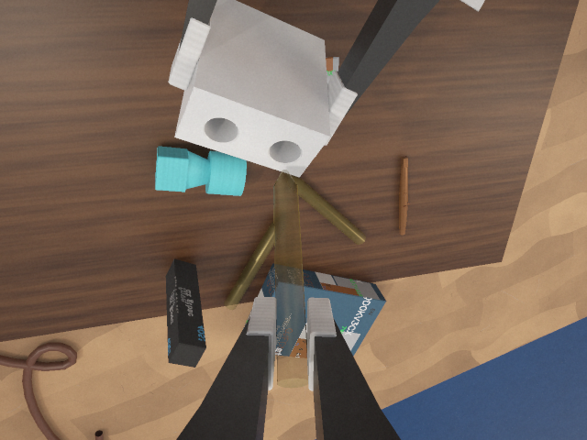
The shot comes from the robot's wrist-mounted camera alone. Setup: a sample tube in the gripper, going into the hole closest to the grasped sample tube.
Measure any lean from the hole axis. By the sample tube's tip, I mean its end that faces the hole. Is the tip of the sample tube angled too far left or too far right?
Too far left
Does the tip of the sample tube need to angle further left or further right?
Further right
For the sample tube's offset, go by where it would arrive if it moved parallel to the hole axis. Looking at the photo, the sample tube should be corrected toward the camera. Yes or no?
Yes
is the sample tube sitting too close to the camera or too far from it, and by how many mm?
too far from the camera, 7.7 mm
